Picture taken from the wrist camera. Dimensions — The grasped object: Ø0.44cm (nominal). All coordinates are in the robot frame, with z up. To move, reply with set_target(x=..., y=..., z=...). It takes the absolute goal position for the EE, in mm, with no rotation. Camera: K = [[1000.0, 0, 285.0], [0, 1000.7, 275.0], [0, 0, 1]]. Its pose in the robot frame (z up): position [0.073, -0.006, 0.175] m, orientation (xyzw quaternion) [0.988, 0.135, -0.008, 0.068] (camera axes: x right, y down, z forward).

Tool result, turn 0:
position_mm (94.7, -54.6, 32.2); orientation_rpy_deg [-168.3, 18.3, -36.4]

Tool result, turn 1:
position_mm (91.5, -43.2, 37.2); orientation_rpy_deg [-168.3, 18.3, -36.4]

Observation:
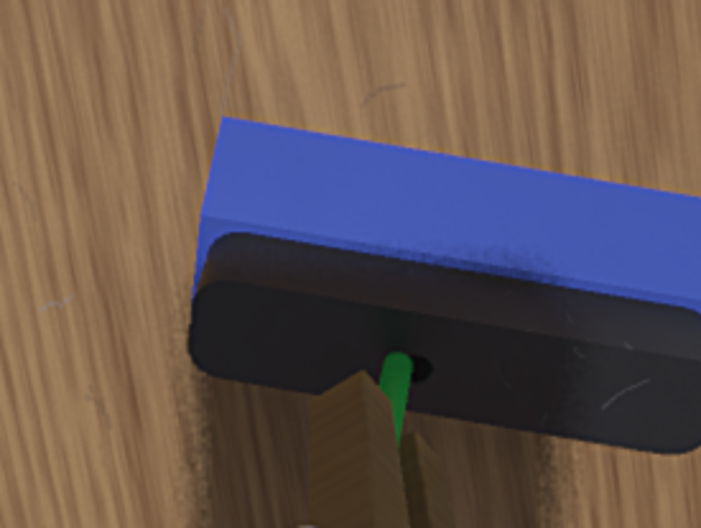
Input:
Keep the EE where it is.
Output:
set_target(x=91.5, y=-43.2, z=37.2)
